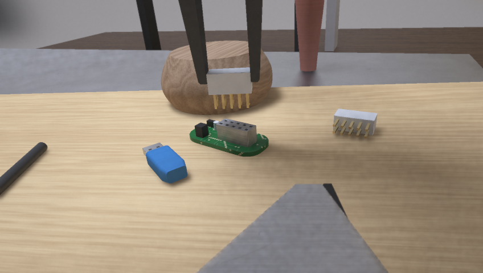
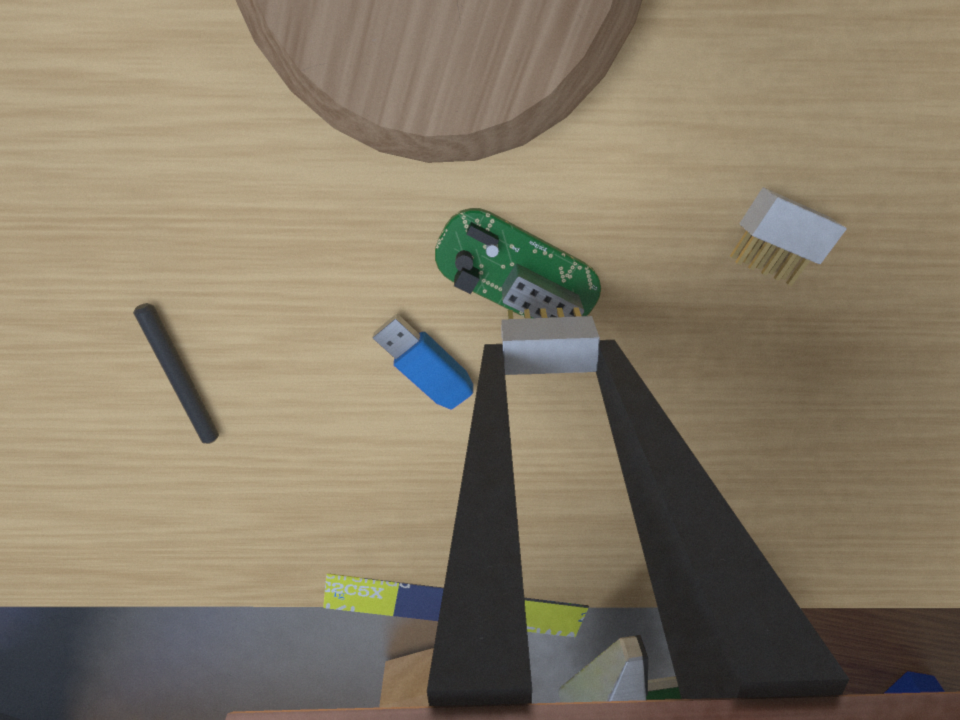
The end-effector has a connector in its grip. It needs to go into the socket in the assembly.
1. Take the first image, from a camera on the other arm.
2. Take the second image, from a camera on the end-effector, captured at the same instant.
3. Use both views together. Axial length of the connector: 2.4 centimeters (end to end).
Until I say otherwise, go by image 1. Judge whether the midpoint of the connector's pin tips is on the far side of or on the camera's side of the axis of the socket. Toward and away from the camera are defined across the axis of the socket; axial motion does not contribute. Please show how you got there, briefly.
Image 1: leading end at x=232, y=106, socket at x=235, y=124
Image 2: leading end at x=542, y=318, socket at x=543, y=306
Let g be the gap along the axis, d the offset away from image 1's camera, and s the offset to the right in image 1
s ≈ -1.2 mm
In image 1 it looks 11.7 mm out along the axis: 0.91 g + 0.41 d = 11.7
In image 2 it looks 3.5 mm out along the axis: 0.46 g - 0.89 d + 0.06 s = 3.5
Solving: g = 11.9 mm, d = 2.1 mm
Answer: Far side
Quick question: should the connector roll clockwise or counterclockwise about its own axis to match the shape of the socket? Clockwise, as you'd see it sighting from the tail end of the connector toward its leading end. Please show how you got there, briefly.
Across its leading end, its midline runs from x=215, y=107 to x=249, y=106
Matched to the socket, that would run from x=219, y=104 to x=246, y=109
So it's rolled about 31° counterclockwise
Answer: Clockwise
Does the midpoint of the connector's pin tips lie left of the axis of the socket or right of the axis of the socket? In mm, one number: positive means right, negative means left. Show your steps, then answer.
Leading end at x=232, y=106, socket at x=235, y=124
Gap along the axis ≈ 11.9 mm
Pushed straight in, it lands at x=233, y=123
Its miss has a component of 1.8 px left
Scale that way ≈ 1.53 px/mm
Offset = 1.8 / 1.53 = 1.2 mm
Answer: -1.2
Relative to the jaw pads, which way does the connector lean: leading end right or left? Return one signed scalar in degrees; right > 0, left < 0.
0
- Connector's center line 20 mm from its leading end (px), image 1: x=229, y=76
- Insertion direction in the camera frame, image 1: [0.07, 0.89, 0.45]
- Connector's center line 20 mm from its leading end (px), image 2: x=549, y=350
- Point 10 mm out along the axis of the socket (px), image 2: x=546, y=320
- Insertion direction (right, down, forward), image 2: [-0.01, -0.52, 0.85]
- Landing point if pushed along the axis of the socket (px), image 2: x=539, y=301
